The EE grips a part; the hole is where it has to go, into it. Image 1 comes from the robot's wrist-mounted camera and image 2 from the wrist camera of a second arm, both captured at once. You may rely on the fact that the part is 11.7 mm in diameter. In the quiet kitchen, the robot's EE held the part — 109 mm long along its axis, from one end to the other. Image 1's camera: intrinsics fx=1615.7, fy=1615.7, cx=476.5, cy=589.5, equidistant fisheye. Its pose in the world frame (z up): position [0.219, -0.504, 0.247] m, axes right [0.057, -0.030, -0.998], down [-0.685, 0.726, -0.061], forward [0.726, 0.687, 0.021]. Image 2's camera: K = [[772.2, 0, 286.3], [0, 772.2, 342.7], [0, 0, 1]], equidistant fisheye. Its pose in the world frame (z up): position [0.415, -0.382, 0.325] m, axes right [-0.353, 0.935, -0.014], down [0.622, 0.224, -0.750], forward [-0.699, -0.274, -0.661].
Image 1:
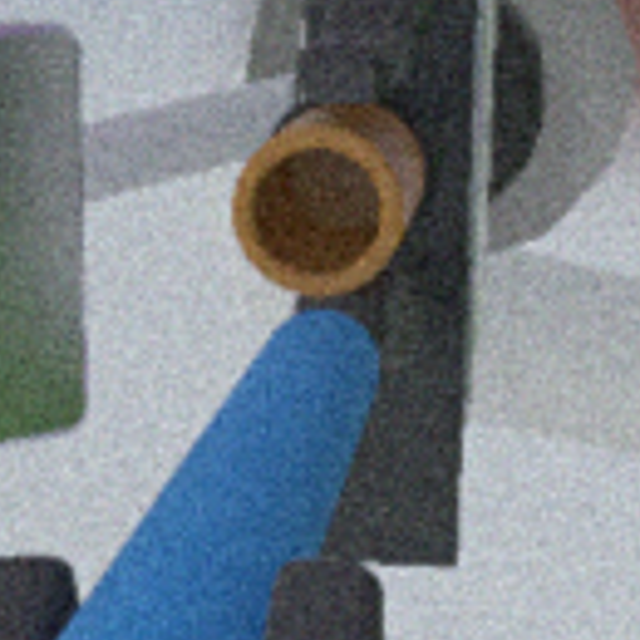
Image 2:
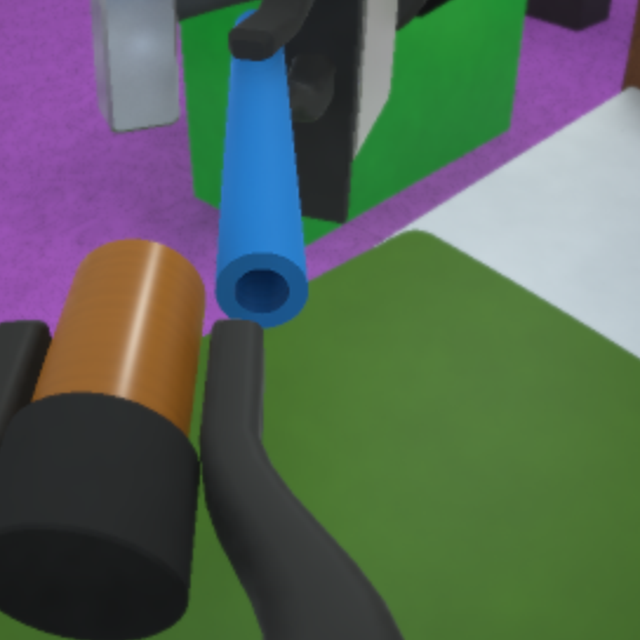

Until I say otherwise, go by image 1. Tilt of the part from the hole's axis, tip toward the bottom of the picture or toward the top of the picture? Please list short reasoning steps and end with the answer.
Tip at x=320, y=368
50 mm back along its center line: x=236, y=530
If it were straight, that would be at x=227, y=555
The difference has a component of 25.0 px toward the top of the picture
At about 13.71 px/mm, that's 25.0 / 13.71 = 1.8 mm
Its back end leans asin(1.8 / 50) = 2° that way, so its tip points toward the bottom of the picture
So: down
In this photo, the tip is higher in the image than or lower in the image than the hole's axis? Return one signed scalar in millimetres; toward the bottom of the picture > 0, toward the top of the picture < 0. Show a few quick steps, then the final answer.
Tip at x=320, y=368, hole at x=316, y=212
Gap along the axis ≈ 1.1 mm
Pushed straight in, it lands at x=321, y=365
Its miss has a component of 152.8 px toward the bottom of the picture
Scale that way ≈ 10.06 px/mm
Offset = 152.8 / 10.06 = 15.2 mm
So: 15.2
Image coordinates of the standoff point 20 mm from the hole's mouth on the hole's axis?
x=285, y=251
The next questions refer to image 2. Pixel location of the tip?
x=261, y=291
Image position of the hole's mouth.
x=139, y=293
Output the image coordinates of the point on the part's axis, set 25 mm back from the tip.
x=259, y=193
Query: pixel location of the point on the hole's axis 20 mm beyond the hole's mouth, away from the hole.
x=160, y=209
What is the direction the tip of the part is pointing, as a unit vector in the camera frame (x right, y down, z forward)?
[0.04, 0.65, -0.76]
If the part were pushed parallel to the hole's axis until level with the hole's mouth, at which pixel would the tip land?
x=261, y=297
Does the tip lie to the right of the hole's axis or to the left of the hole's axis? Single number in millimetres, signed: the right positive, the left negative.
15.0
